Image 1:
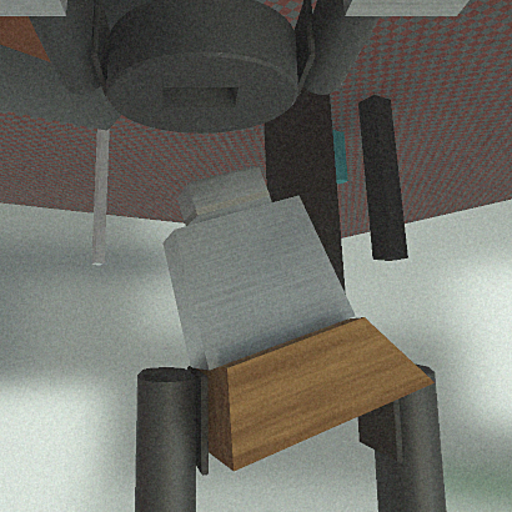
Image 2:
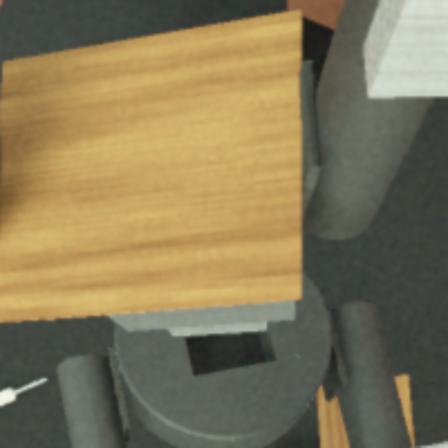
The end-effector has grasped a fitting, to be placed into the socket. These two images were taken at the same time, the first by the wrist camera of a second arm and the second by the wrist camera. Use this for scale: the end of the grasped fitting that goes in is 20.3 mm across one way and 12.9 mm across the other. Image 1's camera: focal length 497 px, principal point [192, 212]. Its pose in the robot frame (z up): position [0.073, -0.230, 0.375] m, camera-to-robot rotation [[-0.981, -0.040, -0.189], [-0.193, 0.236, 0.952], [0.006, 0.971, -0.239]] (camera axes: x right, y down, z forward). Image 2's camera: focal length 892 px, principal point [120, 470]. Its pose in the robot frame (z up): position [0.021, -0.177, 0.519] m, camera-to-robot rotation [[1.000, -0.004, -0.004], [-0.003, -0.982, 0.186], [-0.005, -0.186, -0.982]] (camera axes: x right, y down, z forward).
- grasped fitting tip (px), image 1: [216, 181]
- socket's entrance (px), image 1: [199, 97]
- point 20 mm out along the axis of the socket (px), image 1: [199, 167]
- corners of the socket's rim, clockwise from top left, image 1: [161, 87], [238, 87], [234, 107], [163, 107]
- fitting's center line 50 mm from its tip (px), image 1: [279, 365]
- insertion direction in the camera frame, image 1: [0.00, -0.98, 0.19]
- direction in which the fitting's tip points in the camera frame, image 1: [-0.30, -0.94, 0.18]
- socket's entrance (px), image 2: [229, 343]
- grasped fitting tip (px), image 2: [220, 306]
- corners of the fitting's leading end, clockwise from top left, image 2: [178, 283], [265, 275], [264, 330], [177, 336]
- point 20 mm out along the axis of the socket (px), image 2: [238, 309]
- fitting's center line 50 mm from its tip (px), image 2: [159, 203]
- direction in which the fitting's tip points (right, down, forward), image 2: [0.31, 0.17, 0.94]
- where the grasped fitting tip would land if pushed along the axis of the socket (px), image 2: [210, 347]
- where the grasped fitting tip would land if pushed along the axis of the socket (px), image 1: [215, 97]
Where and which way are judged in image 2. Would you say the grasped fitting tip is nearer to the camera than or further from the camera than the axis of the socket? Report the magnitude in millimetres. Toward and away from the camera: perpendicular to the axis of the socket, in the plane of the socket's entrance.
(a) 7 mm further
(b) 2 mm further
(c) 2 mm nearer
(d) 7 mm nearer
c
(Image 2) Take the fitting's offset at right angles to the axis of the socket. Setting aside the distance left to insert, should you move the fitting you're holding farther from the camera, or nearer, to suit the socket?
Farther
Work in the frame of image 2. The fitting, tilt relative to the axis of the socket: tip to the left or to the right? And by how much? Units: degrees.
right, 16°
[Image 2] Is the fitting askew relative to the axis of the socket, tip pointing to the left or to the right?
right
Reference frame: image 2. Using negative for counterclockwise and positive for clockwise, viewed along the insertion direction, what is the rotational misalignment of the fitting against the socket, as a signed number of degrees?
+14°
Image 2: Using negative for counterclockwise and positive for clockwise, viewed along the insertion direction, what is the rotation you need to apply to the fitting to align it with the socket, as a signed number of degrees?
-14°
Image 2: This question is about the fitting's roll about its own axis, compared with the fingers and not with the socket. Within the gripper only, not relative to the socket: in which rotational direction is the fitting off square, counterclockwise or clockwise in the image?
Clockwise
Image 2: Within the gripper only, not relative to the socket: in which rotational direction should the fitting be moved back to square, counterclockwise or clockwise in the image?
Counterclockwise
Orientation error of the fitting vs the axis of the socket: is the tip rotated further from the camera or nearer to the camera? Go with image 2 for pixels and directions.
further
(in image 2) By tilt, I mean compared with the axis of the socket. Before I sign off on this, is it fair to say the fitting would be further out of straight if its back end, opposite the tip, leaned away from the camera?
No
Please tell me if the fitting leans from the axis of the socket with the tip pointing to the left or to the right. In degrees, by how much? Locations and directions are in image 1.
left, 18°
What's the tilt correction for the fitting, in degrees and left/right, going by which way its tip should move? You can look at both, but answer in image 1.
18° right
